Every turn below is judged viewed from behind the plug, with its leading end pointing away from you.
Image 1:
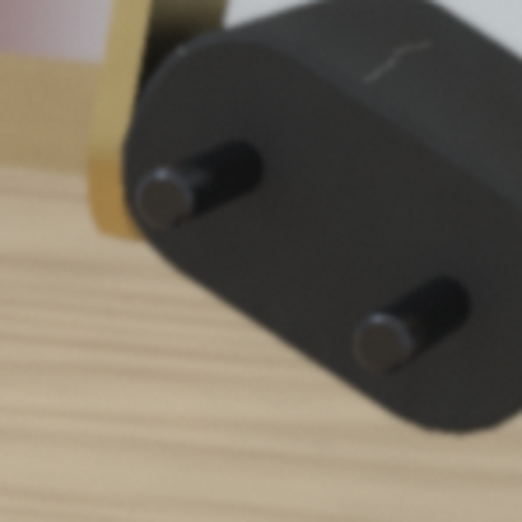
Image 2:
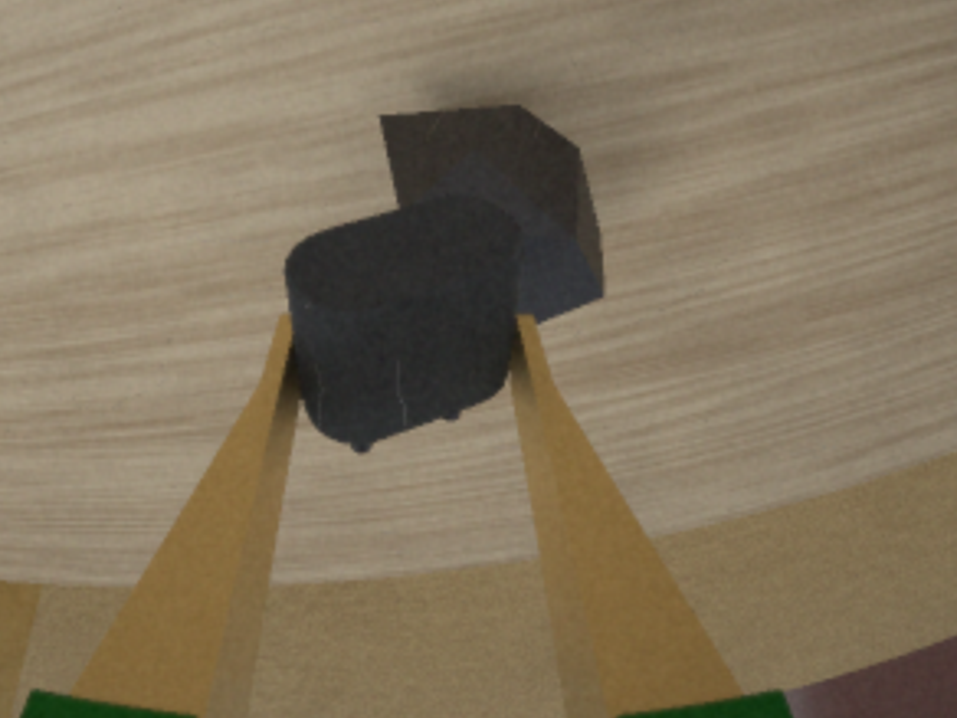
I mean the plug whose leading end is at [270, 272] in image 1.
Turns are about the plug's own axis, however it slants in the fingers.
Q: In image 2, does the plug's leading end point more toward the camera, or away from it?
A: Away
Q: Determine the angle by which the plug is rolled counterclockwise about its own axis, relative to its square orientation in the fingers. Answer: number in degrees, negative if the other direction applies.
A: +24
